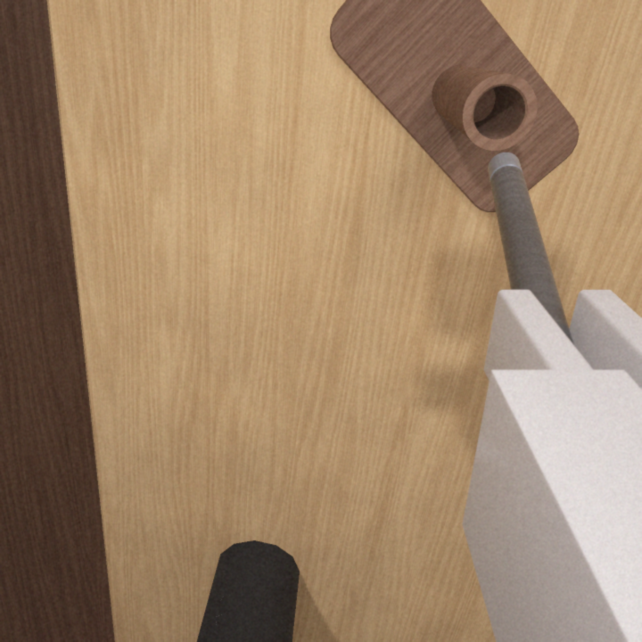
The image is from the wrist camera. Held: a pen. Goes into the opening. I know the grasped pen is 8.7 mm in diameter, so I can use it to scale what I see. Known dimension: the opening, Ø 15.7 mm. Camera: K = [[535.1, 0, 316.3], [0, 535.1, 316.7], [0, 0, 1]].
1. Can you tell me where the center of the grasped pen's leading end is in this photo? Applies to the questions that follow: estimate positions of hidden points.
x=503, y=165
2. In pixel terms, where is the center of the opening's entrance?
x=499, y=113
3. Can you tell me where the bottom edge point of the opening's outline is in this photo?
x=495, y=139
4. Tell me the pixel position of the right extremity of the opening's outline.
x=525, y=113
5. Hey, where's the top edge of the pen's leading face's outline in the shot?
x=505, y=154
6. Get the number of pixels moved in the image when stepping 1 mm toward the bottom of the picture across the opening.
3.5
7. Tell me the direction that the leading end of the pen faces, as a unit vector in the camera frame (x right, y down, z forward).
[0.15, -0.65, 0.74]
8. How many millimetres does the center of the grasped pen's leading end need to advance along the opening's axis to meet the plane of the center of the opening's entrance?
Can't tell exactly from nearly end-on: probably 7 to 26 mm. A look from the side would settle it.
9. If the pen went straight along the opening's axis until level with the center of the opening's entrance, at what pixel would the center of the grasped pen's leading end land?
x=489, y=153
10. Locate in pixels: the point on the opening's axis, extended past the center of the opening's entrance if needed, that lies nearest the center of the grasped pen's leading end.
x=515, y=121
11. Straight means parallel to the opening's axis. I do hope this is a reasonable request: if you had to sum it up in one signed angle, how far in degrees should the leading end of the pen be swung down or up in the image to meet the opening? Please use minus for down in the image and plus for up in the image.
-14°
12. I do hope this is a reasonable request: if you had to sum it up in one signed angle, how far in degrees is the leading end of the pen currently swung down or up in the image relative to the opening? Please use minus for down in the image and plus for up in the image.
+14°
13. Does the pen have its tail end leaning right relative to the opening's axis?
No
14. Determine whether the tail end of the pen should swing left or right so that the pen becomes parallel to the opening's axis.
Right
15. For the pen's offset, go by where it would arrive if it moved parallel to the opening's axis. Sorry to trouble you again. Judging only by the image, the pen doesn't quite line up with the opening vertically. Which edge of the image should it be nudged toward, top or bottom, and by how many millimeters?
Top, 12.0 mm
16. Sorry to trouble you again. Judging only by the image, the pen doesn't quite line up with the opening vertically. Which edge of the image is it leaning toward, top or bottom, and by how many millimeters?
Bottom, 12.0 mm
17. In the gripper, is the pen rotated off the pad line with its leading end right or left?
Right
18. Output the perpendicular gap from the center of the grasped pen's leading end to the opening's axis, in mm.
12.1
